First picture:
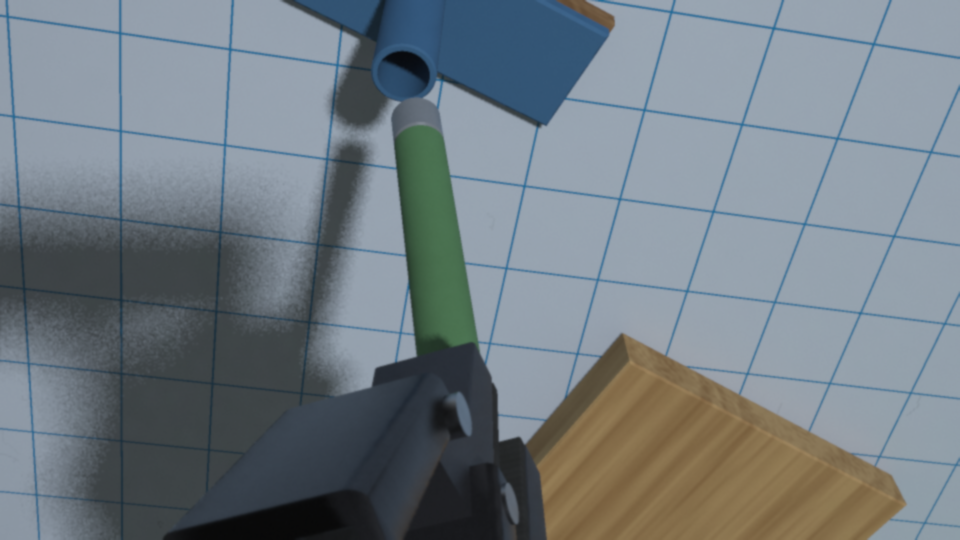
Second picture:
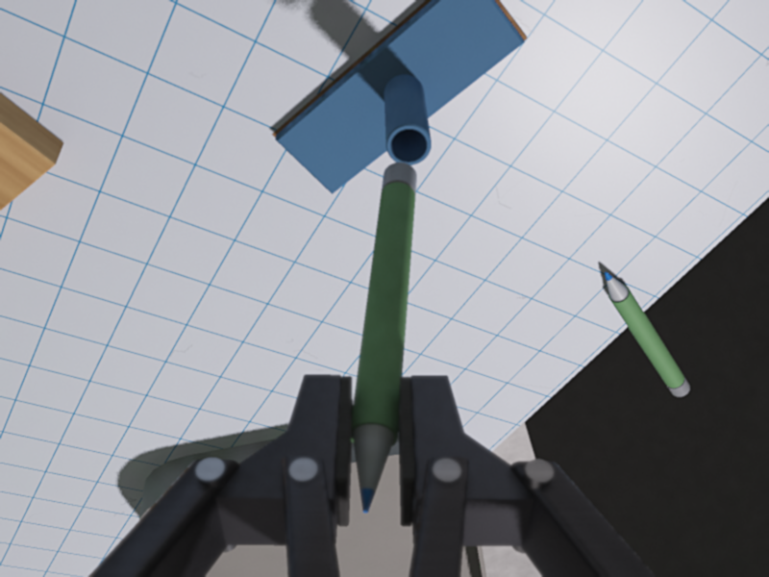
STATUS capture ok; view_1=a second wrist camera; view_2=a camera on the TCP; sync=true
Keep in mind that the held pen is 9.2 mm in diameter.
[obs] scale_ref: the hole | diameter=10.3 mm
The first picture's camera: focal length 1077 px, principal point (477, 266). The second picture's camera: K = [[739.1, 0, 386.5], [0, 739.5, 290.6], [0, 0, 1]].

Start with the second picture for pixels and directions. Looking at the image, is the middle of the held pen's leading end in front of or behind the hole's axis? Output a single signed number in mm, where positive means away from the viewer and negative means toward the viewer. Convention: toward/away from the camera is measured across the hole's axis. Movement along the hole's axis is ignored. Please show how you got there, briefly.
The second picture: leading end at (400, 174), hole at (408, 145)
The first picture: leading end at (415, 115), hole at (403, 74)
Let g be the gap along the axis, d the offset away from the second picture's camera, and s the offset to the right in the second picture
s ≈ -2.9 mm
In the second picture it looks 7.2 mm out along the axis: 0.44 g + 0.9 d + 0.01 s = 7.2
In the first picture it looks 7.0 mm out along the axis: 0.49 g - 0.52 d - 0.7 s = 7.0
Solving: g = 12.3 mm, d = 2.0 mm
Answer: 2.0
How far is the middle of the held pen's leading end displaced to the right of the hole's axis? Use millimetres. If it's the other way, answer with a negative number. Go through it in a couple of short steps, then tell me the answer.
Leading end at (400, 174), hole at (408, 145)
Gap along the axis ≈ 12.3 mm
Pushed straight in, it lands at (399, 153)
Its miss has a component of 10.5 px to the left
Scale that way ≈ 3.57 px/mm
Offset = 10.5 / 3.57 = 2.9 mm
Answer: -2.9
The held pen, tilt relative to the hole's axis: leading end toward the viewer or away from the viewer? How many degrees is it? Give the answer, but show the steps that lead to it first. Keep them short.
Leading end at (400, 174)
50 mm back along its center line: (386, 307)
If it were straight, that would be at (407, 286)
The difference has a component of 21.1 px away from the viewer
At about 3.64 px/mm, that's 21.1 / 3.64 = 5.8 mm
Its rear end leans asin(5.8 / 50) = 7° that way, so its leading end points toward the viewer
Answer: Toward, 7 deg
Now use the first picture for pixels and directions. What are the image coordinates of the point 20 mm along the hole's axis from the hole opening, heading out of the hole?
(394, 129)
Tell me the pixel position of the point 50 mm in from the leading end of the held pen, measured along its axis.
(440, 298)
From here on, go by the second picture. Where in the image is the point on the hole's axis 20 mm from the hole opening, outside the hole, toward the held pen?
(412, 180)
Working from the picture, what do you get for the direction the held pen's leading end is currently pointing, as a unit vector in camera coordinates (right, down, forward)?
[0.07, -0.70, 0.71]
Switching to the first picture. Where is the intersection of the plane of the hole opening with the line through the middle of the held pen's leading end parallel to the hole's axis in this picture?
(419, 82)
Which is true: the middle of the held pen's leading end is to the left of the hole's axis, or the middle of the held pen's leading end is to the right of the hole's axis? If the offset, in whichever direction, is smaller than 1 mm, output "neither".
Right
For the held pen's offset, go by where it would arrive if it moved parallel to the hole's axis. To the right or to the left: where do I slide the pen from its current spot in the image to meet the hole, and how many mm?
To the left, 3.4 mm
